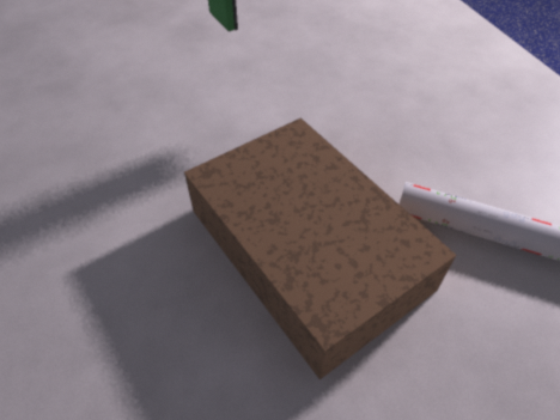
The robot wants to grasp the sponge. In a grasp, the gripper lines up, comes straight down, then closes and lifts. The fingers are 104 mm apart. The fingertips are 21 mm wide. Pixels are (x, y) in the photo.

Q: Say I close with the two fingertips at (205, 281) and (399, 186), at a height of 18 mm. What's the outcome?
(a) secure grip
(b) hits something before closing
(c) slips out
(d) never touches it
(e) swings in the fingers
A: a
